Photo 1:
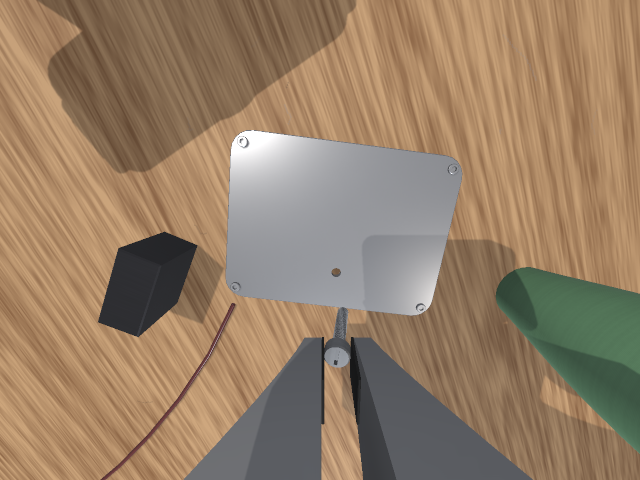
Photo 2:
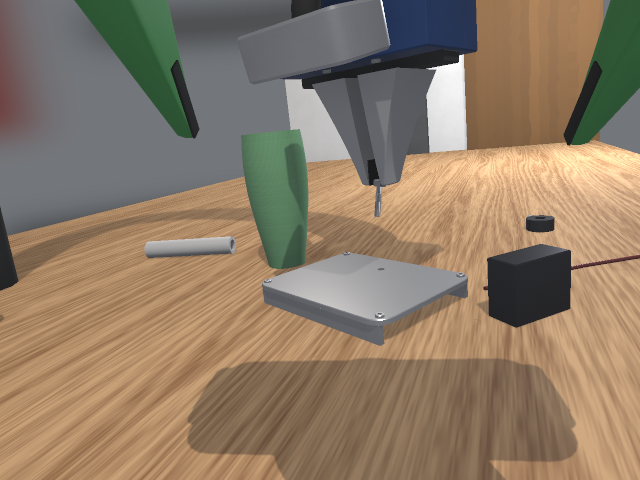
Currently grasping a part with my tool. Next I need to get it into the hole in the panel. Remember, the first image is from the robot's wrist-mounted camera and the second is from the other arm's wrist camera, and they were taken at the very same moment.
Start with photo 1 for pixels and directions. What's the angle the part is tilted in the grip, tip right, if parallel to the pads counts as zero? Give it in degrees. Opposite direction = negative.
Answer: 9

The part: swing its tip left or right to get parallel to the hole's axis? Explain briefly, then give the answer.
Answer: Tip at [342, 311]
20 mm back along its center line: [337, 350]
If it were straight, that would be at [348, 348]
The difference has a component of 11.1 px left
At about 3.48 px/mm, that's 11.1 / 3.48 = 3.2 mm
Its rear end leans asin(3.2 / 20) = 9° that way, so its tip points right
So: left

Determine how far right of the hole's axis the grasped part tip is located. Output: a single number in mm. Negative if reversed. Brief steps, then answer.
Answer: Tip at [342, 311], hole at [336, 272]
Gap along the axis ≈ 33.9 mm
Pushed straight in, it lands at [337, 275]
Its miss has a component of 1.1 px right
Scale that way ≈ 2.02 px/mm
Offset = 1.1 / 2.02 = 0.5 mm
So: 0.5
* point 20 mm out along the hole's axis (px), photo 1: [338, 290]
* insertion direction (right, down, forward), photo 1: [0.00, -0.23, 0.97]
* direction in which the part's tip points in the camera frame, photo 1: [0.15, -0.27, 0.95]
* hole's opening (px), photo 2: [380, 269]
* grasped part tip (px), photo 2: [377, 216]
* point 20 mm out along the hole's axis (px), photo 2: [378, 238]
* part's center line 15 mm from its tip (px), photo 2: [378, 192]
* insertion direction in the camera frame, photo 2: [0.10, 0.97, 0.22]
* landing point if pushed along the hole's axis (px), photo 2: [381, 268]
